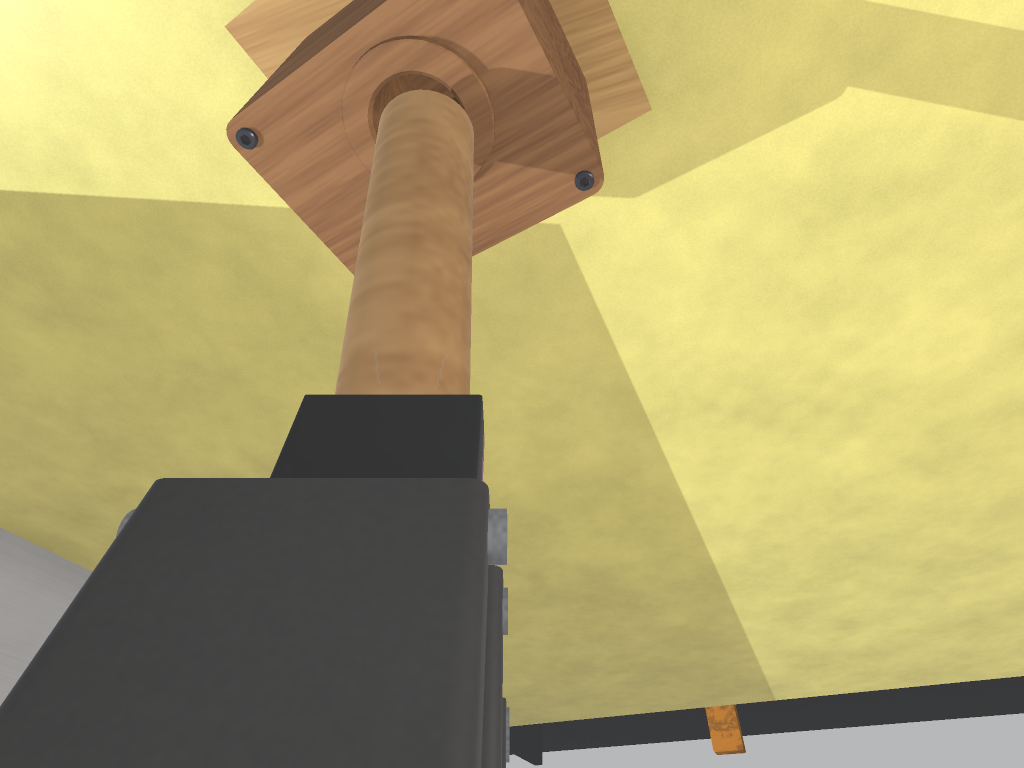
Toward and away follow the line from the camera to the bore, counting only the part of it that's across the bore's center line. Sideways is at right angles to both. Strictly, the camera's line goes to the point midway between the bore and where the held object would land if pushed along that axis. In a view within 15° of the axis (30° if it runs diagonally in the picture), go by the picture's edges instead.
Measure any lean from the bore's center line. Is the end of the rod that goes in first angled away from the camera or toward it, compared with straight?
toward

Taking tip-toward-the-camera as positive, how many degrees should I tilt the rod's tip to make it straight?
-9 degrees

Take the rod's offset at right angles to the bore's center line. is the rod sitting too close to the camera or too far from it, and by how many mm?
too close to the camera, 2.7 mm

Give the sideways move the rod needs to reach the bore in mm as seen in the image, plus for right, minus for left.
-2.7 mm

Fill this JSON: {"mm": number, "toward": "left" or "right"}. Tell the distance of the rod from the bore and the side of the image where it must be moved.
{"mm": 2.7, "toward": "left"}

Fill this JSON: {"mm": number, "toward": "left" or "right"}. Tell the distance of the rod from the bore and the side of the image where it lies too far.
{"mm": 2.7, "toward": "right"}

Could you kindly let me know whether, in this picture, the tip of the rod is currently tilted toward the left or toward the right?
The tip is tilted toward the left.

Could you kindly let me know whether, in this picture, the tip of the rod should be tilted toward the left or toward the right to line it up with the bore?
The tip should be tilted toward the right.

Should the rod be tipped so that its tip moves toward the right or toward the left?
Its tip should move toward the right.
